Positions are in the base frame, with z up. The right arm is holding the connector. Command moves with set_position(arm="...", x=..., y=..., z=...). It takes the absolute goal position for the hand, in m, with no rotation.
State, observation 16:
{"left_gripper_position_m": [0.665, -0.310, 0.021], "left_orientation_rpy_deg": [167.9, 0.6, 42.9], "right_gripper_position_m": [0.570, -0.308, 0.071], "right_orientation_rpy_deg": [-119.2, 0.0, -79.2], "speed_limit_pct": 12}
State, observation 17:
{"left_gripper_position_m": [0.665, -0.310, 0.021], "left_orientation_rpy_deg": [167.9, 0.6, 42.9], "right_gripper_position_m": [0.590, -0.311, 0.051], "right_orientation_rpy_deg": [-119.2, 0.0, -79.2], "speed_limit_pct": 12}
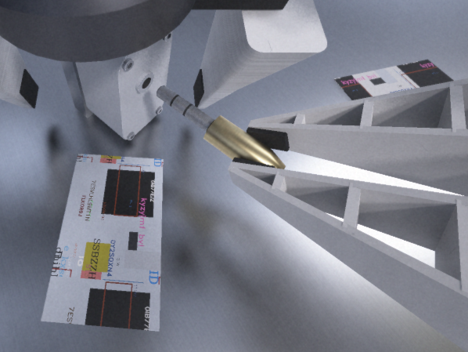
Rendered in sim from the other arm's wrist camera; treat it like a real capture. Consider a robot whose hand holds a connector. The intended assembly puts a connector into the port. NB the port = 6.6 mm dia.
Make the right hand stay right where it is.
set_position(arm="right", x=0.590, y=-0.311, z=0.051)

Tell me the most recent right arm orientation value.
[-119.2, 0.0, -79.2]
